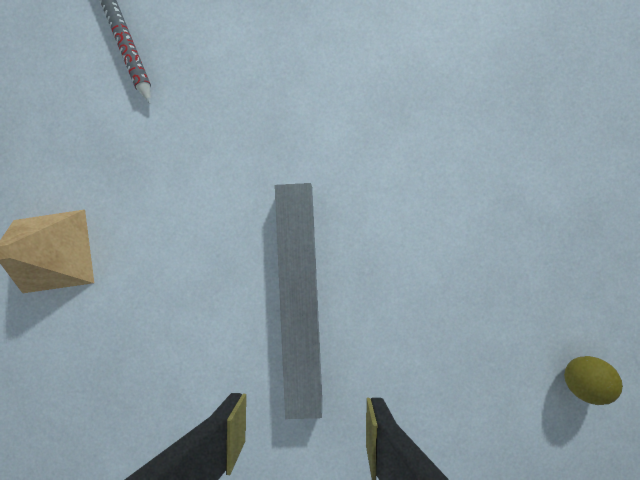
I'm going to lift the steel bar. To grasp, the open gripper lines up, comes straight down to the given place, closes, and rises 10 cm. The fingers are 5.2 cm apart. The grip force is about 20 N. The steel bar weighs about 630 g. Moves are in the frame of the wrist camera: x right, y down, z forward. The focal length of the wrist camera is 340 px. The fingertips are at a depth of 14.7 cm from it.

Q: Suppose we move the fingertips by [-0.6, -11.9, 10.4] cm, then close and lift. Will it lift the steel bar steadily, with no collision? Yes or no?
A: No

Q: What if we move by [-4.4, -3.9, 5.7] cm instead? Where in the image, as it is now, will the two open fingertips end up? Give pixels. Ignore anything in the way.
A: [193, 303] and [278, 305]

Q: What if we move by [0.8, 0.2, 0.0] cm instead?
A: [264, 422] and [384, 426]

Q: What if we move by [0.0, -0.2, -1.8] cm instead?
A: [235, 436] and [372, 441]

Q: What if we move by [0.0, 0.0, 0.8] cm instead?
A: [250, 407] and [363, 411]
